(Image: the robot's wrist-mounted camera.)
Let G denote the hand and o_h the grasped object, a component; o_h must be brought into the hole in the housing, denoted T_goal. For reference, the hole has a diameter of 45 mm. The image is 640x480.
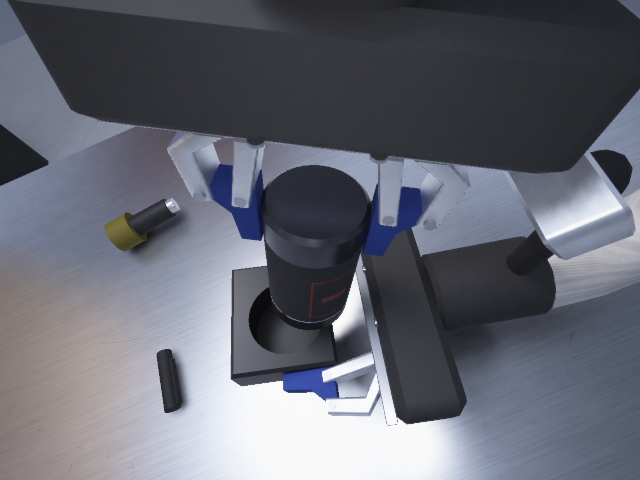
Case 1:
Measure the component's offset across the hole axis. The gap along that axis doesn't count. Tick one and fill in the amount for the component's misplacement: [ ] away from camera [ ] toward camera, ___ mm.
Away from camera, 3.0 mm
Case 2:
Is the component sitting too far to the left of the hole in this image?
No
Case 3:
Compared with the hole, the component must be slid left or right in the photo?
Left
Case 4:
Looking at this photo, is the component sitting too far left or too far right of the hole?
It's sitting too far right.
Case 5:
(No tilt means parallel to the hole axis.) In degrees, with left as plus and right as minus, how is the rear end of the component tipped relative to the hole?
-7°
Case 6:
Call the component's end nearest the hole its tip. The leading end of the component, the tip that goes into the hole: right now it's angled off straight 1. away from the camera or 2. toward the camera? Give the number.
2
